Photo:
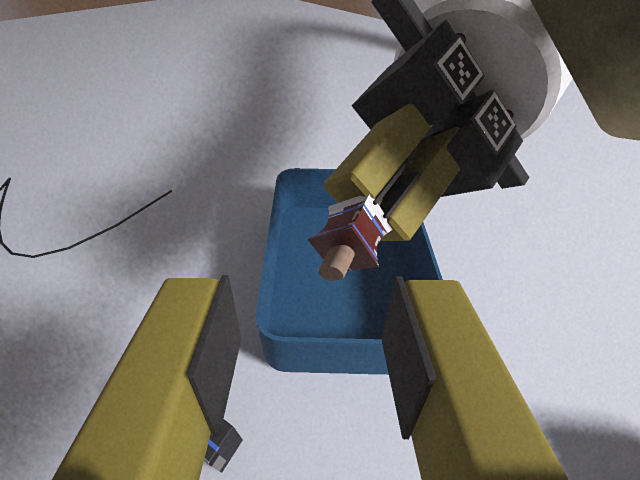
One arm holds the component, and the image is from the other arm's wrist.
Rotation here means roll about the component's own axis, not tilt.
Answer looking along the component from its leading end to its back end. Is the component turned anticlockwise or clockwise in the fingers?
Clockwise
